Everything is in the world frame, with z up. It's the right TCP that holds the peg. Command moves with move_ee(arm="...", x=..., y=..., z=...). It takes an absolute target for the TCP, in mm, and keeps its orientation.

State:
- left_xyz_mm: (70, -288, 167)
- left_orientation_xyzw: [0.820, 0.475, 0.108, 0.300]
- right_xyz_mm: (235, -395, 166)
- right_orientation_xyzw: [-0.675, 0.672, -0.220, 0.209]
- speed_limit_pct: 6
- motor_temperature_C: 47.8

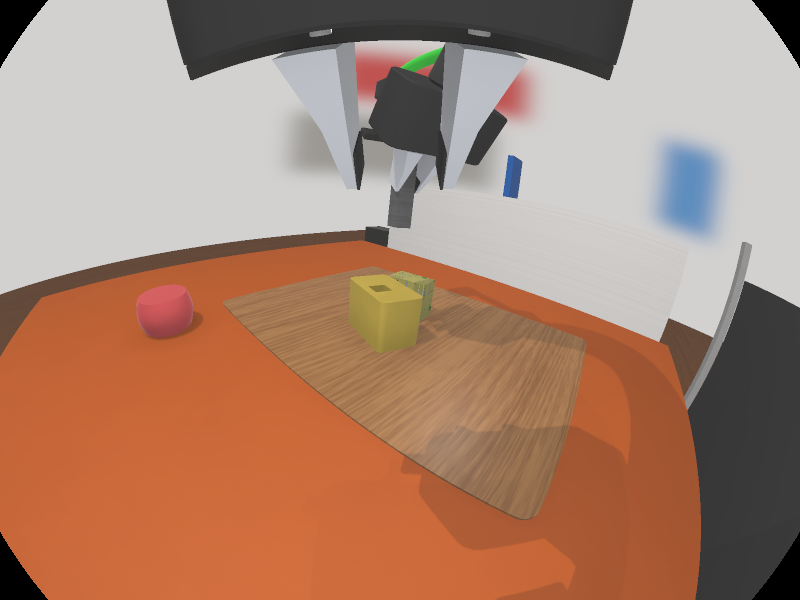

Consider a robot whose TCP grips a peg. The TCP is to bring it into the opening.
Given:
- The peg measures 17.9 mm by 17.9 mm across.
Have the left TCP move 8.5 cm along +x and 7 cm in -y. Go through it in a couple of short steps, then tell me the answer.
Now at (70, -288, 167)
Move by (85, -70, 0)
x: 70 + 85 = 155
y: -288 - 70 = -358
z: 167 + 0 = 167
So: move_ee(arm="left", x=155, y=-358, z=167)
